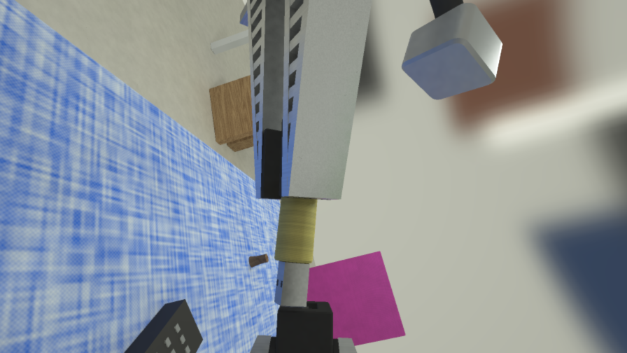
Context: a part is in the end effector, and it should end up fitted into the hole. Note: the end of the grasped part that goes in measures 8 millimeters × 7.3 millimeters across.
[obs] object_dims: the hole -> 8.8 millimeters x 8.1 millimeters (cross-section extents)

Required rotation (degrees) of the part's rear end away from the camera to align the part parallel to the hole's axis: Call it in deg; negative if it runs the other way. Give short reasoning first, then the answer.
Tip at (289, 304)
30 mm back along its center line: (298, 203)
If it were straight, that would be at (293, 202)
The difference has a component of 0.4 px away from the camera
At about 0.51 px/mm, that's 0.4 / 0.51 = 0.8 mm
Its rear end leans asin(0.8 / 30) = 2° that way, so its tip points toward the camera
So: -2
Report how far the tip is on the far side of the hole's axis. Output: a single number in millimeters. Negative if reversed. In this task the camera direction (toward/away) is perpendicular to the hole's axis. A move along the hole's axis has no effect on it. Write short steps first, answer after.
Tip at (289, 304), hole at (305, 305)
Gap along the axis ≈ 1.8 mm
Pushed straight in, it lands at (288, 311)
Its miss has a component of 6.3 px toward the camera
Scale that way ≈ 0.68 px/mm
Offset = 6.3 / 0.68 = 9.3 mm
So: -9.3
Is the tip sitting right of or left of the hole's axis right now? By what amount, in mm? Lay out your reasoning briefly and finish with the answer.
Tip at (289, 304), hole at (305, 305)
Gap along the axis ≈ 1.8 mm
Pushed straight in, it lands at (288, 311)
Its miss has a component of 16.3 px left
Scale that way ≈ 3.28 px/mm
Offset = 16.3 / 3.28 = 5.0 mm
So: 5.0 mm left
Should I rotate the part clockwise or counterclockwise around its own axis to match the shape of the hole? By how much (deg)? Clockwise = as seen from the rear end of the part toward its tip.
25° clockwise
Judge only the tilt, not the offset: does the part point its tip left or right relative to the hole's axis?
left
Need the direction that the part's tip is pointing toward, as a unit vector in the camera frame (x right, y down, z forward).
[-0.09, 0.96, -0.26]
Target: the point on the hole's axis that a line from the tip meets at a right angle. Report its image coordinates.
(305, 299)
